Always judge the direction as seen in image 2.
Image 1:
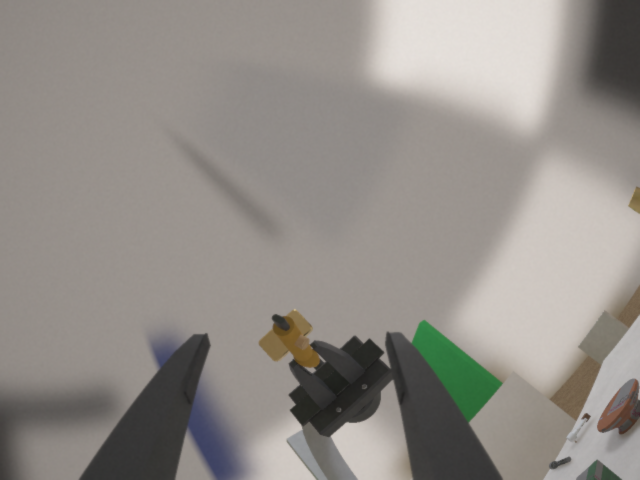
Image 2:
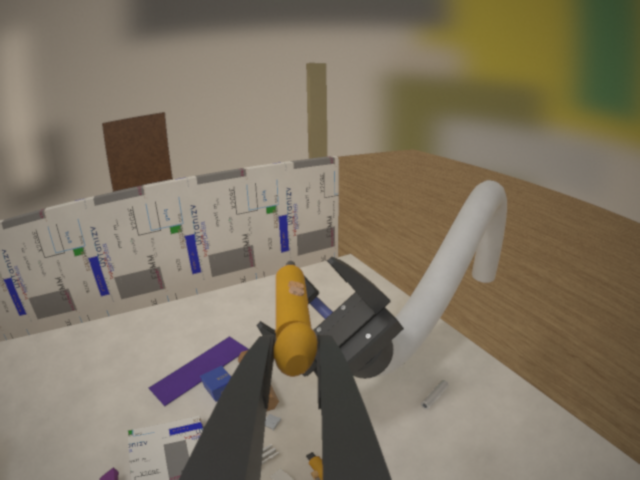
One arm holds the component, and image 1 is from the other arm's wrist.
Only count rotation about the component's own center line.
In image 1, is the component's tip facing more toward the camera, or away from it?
Toward
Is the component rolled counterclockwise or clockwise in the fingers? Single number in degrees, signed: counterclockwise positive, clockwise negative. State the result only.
-20
